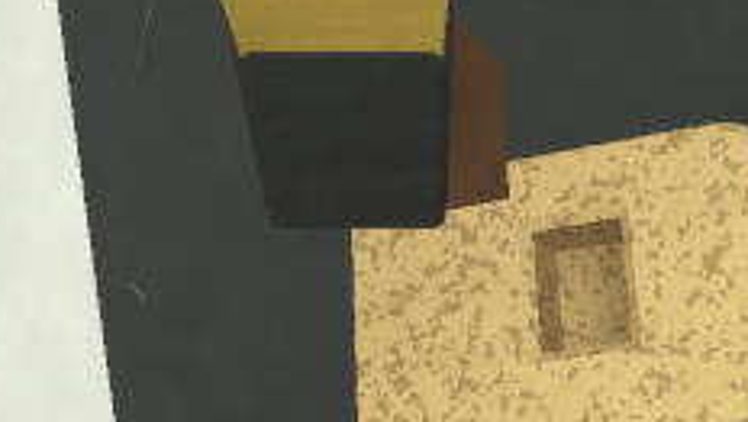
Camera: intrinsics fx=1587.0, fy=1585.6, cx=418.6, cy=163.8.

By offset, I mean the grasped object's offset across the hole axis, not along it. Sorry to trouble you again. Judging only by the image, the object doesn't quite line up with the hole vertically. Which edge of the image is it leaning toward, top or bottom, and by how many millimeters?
Top, 4 mm

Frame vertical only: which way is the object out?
Toward the top

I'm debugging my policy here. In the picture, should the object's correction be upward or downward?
Downward

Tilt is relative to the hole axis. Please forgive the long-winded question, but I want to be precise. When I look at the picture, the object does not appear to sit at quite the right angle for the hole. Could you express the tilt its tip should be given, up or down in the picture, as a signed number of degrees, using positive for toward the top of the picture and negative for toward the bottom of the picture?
+6°

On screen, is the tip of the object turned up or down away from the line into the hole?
down

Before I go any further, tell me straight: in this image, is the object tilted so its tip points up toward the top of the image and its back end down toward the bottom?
No

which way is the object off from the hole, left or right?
right

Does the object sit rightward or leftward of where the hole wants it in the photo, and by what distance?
Rightward, 1 mm
